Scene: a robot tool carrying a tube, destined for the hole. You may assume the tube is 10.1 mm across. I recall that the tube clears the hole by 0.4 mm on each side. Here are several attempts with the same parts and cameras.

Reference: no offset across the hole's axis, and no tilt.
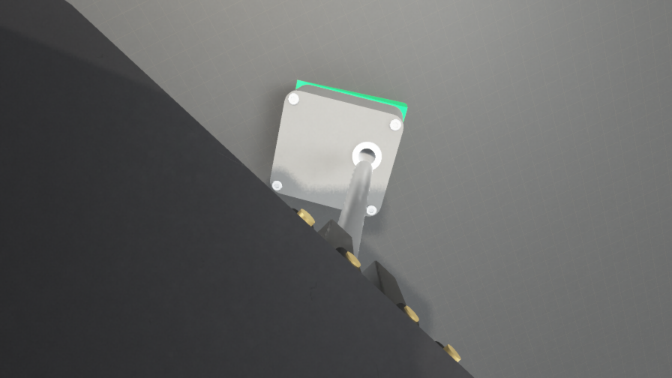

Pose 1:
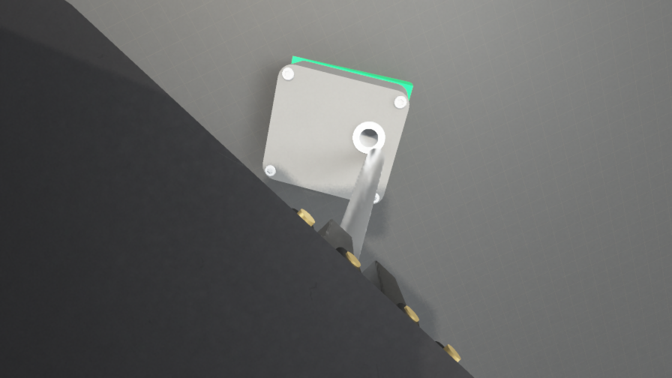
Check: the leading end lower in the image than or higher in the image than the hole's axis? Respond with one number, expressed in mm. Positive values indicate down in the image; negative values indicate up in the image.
9
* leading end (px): (376, 156)
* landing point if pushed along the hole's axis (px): (376, 153)
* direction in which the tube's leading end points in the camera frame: [0.19, -0.39, 0.90]

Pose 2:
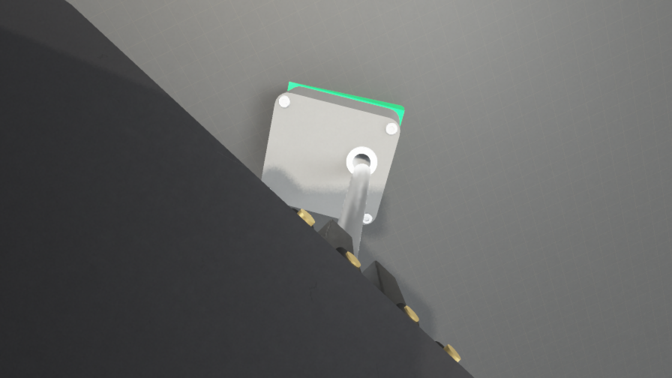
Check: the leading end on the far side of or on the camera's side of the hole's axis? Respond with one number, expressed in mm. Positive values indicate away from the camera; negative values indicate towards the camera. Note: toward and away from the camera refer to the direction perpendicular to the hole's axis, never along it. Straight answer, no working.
2
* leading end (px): (362, 172)
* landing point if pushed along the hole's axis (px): (363, 166)
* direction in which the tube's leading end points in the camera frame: [0.12, -0.32, 0.94]

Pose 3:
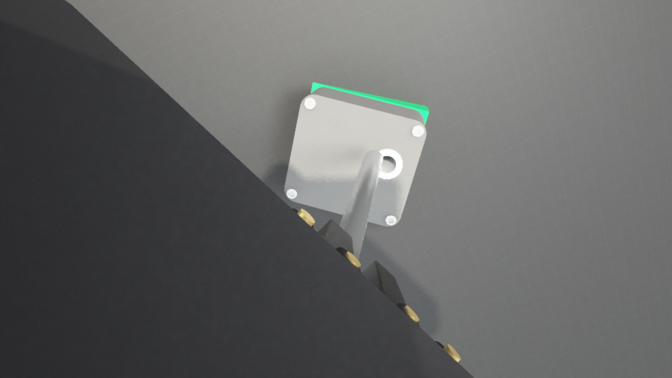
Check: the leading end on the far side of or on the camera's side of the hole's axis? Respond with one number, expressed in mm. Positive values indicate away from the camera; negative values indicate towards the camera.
-6
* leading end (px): (374, 158)
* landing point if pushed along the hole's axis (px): (375, 152)
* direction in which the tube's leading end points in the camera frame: [0.18, -0.39, 0.90]

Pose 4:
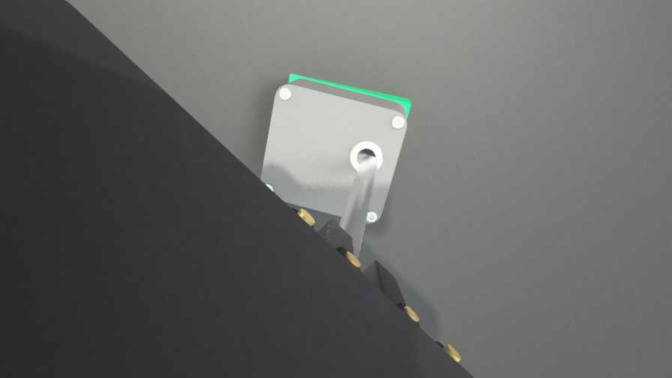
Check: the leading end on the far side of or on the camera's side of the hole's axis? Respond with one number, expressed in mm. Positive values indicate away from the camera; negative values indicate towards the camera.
3
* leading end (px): (369, 164)
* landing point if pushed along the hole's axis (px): (369, 163)
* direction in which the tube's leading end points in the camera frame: [0.16, -0.36, 0.92]

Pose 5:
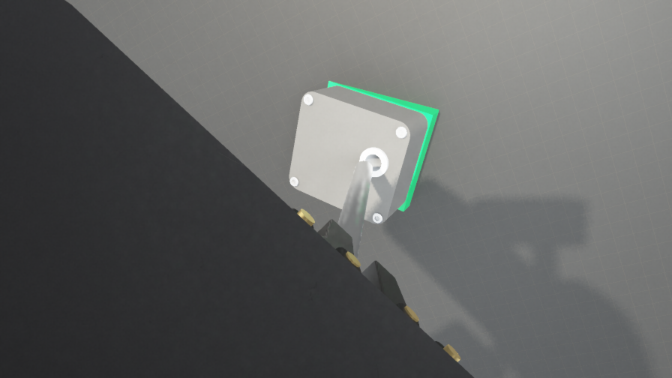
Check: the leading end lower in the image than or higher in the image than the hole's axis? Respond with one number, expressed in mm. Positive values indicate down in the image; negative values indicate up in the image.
-2
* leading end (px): (363, 169)
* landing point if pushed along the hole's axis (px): (377, 160)
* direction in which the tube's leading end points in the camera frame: [0.13, -0.34, 0.93]

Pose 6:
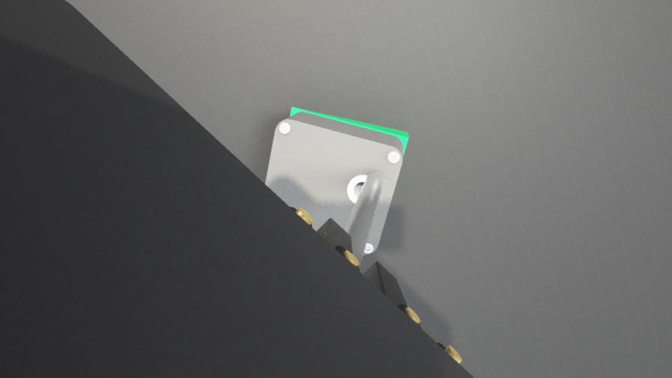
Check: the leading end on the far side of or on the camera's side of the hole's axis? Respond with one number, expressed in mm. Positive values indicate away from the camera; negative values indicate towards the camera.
-10
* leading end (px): (376, 178)
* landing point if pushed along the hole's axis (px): (376, 177)
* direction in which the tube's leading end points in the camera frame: [0.18, -0.30, 0.94]

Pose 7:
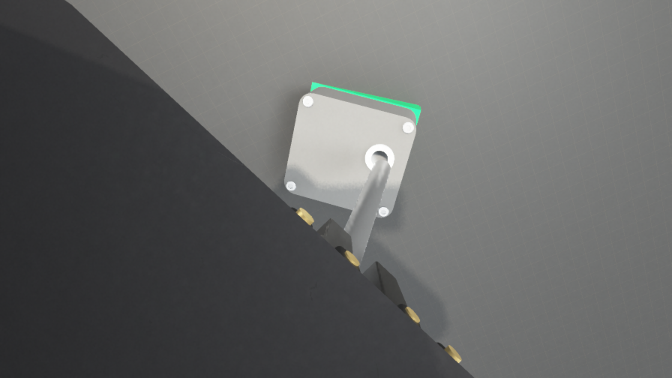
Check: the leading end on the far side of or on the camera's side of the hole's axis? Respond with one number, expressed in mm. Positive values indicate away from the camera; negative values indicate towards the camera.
-4
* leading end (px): (381, 168)
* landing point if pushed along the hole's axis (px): (385, 154)
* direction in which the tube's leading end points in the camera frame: [0.21, -0.34, 0.91]
